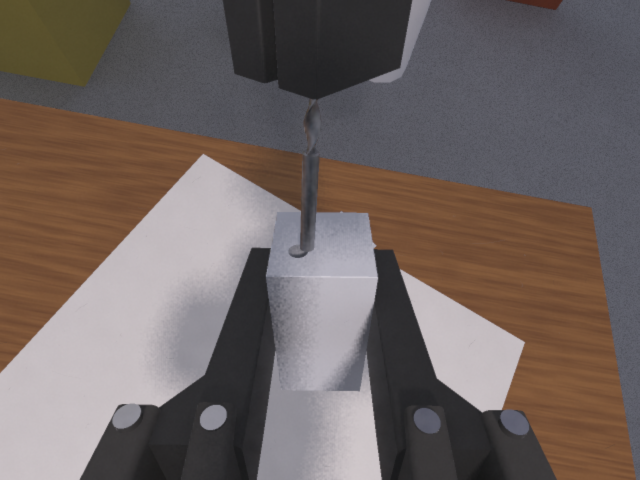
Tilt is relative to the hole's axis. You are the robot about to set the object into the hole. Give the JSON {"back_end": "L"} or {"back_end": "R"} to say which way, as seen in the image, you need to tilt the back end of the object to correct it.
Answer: {"back_end": "L"}
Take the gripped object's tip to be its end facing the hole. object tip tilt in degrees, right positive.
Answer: -3
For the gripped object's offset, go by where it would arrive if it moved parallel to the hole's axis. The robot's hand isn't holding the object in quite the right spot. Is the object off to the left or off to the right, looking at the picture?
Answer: It's off to the right.
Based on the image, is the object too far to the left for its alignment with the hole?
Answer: No
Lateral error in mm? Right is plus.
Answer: 2.2 mm
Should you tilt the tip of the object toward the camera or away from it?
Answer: away
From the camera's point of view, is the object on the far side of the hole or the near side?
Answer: The near side
